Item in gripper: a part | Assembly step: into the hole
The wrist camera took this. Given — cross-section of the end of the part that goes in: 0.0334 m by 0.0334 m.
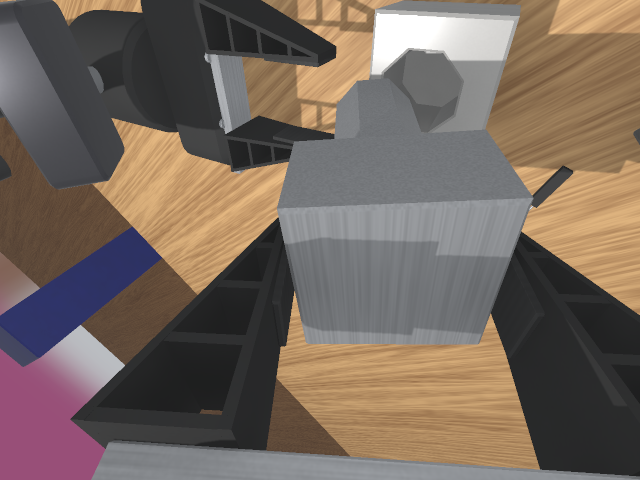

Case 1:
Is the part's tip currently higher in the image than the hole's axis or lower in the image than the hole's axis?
Lower
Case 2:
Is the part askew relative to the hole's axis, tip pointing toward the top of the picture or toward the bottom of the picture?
Up
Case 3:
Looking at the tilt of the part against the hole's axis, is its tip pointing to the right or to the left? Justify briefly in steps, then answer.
Tip at x=372, y=116
50 mm back along its center line: x=379, y=169
If it were straight, that would be at x=331, y=157
The difference has a component of 46.3 px to the right
At about 2.57 px/mm, that's 46.3 / 2.57 = 18.0 mm
Its tail end leans asin(18.0 / 50) = 21° that way, so its tip points to the left
Answer: Left
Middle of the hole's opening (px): x=418, y=94
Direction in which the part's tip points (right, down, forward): [0.06, -0.66, 0.74]
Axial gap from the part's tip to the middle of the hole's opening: 7.0 mm
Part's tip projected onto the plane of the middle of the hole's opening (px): x=376, y=111
